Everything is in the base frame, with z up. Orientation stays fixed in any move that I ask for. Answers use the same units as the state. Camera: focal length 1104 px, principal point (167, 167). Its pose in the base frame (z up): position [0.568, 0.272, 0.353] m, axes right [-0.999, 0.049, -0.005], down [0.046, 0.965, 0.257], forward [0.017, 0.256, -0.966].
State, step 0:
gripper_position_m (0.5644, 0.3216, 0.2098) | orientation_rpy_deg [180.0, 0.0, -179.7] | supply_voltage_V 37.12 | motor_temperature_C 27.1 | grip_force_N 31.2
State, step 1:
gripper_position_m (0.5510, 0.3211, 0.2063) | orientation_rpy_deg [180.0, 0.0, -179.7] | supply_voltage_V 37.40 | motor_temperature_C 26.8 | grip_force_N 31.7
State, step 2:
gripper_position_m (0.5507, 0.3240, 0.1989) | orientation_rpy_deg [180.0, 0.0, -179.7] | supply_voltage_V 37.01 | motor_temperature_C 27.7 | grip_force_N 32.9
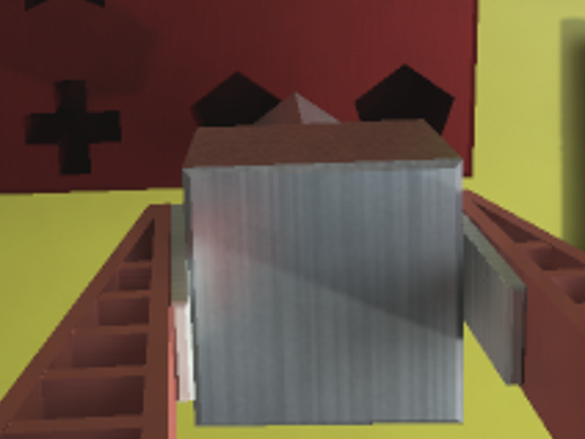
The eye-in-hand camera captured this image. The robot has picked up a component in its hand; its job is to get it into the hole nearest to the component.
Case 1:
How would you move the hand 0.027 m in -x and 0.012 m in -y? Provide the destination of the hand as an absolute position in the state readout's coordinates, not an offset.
(0.5237, 0.3120, 0.1989)

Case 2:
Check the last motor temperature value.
27.7 C
